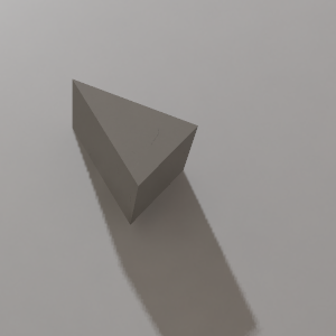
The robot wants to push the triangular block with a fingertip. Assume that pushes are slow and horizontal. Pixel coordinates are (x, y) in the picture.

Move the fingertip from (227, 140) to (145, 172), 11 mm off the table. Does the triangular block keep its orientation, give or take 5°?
No.
